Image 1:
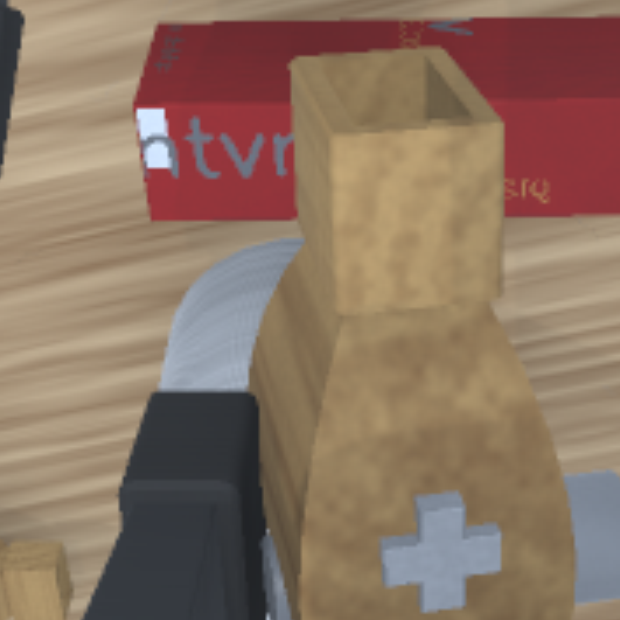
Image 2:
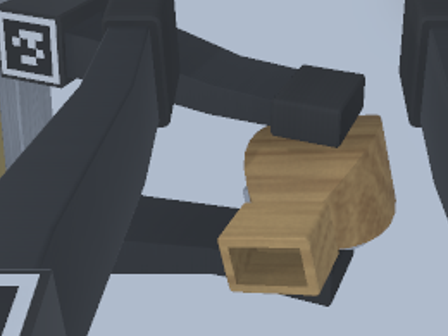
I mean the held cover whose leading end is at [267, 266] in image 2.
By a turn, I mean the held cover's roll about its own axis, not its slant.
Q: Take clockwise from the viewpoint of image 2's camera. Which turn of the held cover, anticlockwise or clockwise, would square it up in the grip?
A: clockwise
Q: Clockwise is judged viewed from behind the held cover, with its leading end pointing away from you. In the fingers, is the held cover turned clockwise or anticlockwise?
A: clockwise
